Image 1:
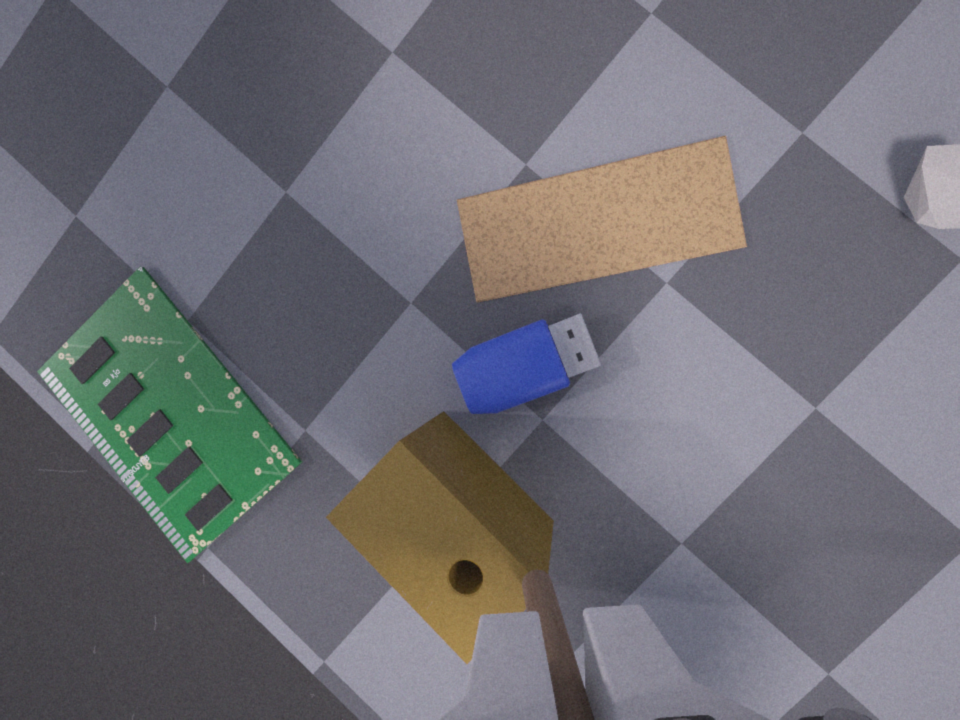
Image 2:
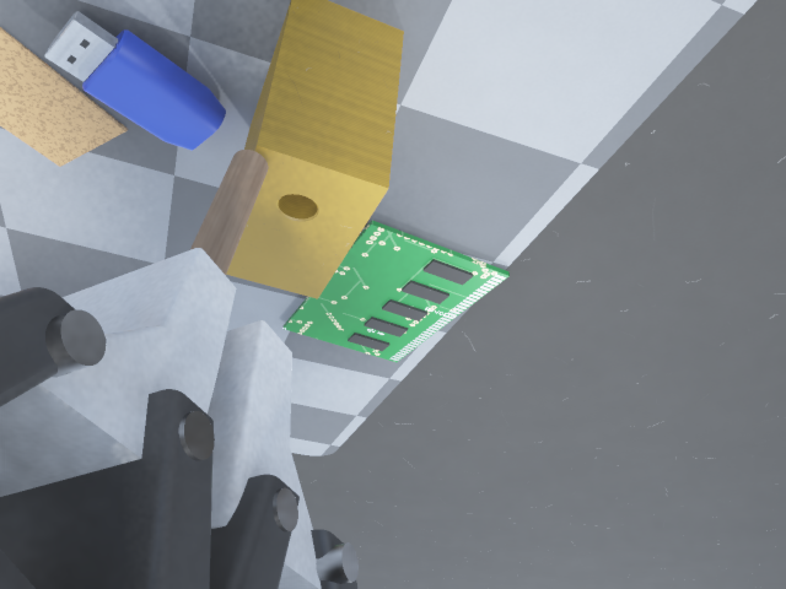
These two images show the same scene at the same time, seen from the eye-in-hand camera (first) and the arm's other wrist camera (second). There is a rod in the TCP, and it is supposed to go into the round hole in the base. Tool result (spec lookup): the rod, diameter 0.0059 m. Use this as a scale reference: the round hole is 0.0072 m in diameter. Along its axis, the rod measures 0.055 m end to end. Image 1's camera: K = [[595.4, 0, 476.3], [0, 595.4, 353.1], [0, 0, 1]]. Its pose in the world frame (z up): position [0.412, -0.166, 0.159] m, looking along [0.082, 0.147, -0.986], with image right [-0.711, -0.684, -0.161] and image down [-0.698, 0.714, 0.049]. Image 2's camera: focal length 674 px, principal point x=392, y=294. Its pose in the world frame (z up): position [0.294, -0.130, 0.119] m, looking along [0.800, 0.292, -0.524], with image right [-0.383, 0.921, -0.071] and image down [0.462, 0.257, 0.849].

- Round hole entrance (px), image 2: x=297, y=208
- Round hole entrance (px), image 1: x=465, y=578
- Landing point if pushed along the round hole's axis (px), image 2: x=252, y=155
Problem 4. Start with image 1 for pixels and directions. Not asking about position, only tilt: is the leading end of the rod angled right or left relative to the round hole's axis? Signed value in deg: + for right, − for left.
-9.3
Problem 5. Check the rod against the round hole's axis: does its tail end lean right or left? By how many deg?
9.3 degrees right
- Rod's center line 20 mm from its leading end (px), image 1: x=550, y=638
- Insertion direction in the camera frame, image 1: [0.16, -0.05, 0.99]
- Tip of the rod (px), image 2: x=250, y=164
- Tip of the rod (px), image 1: x=536, y=584
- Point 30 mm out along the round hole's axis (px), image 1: x=430, y=660
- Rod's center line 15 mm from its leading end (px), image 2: x=223, y=226
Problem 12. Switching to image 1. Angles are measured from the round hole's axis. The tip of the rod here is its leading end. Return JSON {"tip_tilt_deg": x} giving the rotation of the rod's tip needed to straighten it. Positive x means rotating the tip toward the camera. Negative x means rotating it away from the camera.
{"tip_tilt_deg": 2.8}
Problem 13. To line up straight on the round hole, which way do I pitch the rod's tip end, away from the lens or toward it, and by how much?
Toward the lens, 2.8°
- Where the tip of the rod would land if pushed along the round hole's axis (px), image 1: x=537, y=580
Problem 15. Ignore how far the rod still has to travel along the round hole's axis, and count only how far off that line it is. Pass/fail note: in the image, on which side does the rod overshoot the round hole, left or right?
Right
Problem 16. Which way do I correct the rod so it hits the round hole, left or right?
left
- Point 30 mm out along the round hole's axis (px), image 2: x=270, y=355
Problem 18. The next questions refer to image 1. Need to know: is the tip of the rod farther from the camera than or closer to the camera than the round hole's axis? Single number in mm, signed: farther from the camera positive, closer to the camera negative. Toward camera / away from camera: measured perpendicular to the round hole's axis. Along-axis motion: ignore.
-4.4
